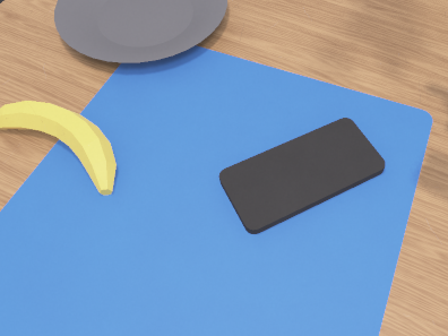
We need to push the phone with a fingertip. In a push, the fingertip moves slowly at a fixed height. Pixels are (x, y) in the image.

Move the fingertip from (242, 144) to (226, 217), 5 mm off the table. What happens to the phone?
It slides, and turns counterclockwise by about 30° (seen from above).
